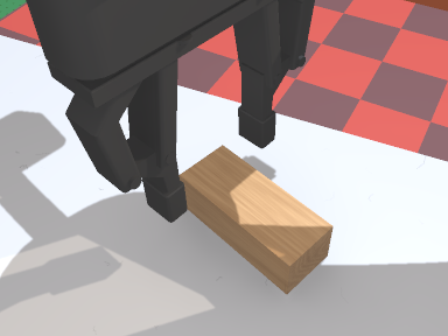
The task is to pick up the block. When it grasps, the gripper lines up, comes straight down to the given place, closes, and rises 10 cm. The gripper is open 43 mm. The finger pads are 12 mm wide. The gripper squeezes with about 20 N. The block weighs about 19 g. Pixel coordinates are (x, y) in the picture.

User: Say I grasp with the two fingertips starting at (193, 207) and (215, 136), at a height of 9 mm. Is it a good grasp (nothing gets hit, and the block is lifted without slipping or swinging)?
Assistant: No.
